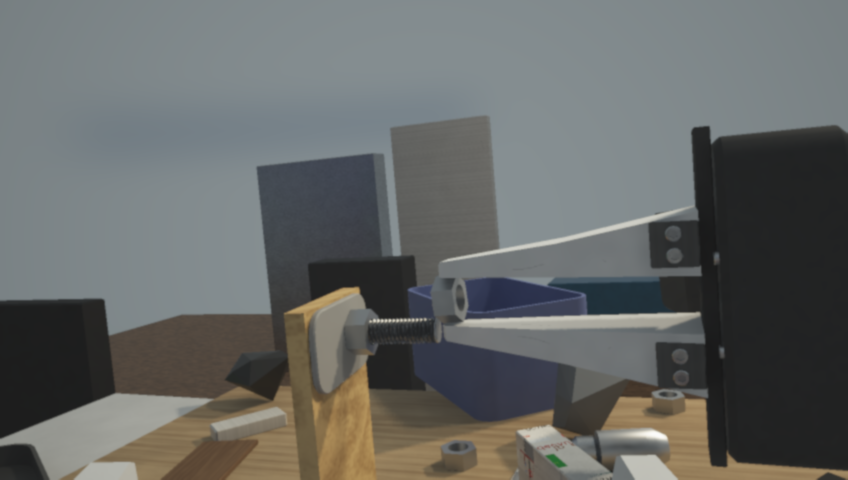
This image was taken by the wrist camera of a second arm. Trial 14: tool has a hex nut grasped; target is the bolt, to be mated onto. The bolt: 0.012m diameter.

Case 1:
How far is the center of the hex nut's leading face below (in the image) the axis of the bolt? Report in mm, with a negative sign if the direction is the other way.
-13.9

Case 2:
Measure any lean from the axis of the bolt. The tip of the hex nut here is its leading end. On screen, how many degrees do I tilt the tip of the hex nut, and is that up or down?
3°, up

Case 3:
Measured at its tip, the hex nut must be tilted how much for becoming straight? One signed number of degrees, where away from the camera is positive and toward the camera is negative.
-6°

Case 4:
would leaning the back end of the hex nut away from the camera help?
yes

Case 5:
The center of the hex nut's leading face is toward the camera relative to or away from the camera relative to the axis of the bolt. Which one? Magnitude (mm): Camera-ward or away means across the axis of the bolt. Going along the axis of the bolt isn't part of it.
Toward, 2.9 mm

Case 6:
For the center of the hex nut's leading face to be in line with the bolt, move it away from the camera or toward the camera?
Away

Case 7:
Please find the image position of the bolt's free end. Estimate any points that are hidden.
[438, 330]

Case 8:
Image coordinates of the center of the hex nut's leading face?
[439, 299]

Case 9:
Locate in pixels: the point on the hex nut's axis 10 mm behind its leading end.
[459, 298]

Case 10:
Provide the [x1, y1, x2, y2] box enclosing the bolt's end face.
[435, 317, 441, 342]

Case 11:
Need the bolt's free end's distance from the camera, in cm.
29.0 cm

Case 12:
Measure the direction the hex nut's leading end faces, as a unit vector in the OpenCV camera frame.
[-0.92, 0.12, 0.36]

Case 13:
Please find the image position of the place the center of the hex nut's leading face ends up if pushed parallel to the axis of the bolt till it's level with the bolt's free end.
[436, 299]

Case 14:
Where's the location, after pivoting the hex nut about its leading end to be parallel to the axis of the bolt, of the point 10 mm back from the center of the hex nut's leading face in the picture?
[460, 299]
